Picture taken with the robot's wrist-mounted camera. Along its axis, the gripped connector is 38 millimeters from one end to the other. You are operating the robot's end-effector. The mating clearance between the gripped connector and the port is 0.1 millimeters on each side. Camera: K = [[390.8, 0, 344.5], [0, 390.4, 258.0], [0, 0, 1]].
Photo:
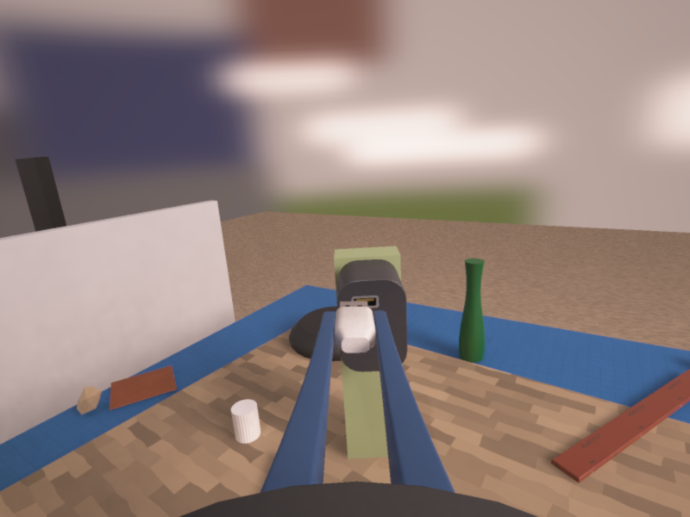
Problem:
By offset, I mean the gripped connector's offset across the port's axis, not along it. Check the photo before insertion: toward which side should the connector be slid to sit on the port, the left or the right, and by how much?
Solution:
The right, 6 mm

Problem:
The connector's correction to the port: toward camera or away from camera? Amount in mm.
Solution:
Away from camera, 14 mm.

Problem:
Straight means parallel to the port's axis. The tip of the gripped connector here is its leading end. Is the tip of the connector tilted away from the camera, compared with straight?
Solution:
Yes
